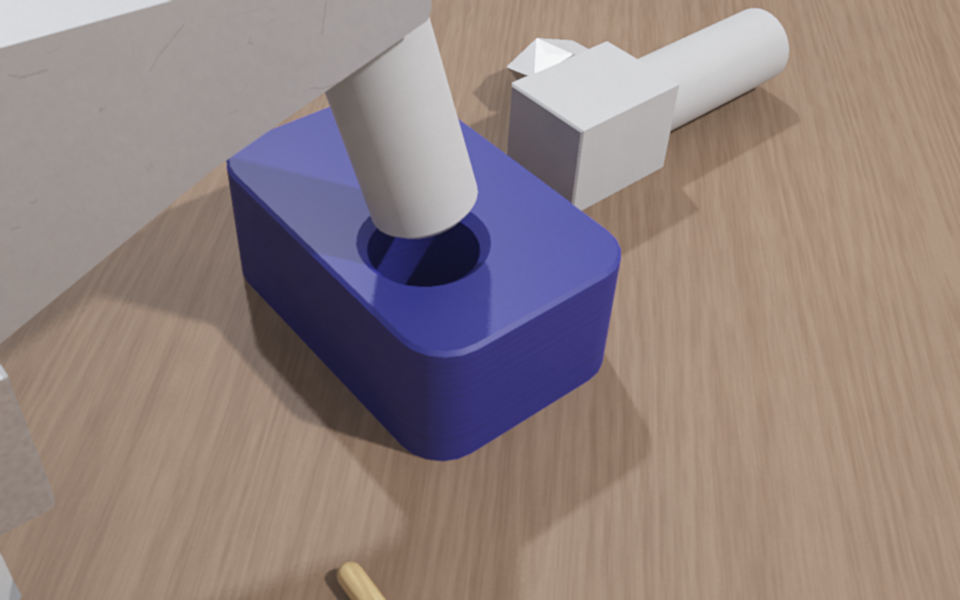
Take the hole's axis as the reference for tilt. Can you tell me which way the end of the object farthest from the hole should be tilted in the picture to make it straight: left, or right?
Right
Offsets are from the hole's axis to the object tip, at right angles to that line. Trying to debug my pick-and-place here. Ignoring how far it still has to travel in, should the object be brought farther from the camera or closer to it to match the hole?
Farther
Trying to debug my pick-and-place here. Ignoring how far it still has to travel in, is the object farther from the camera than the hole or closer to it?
Closer
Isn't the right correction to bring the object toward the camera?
No
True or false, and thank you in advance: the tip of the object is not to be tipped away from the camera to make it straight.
False
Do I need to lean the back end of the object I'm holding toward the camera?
Yes.
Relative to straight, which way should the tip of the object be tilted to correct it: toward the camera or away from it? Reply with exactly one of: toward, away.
away
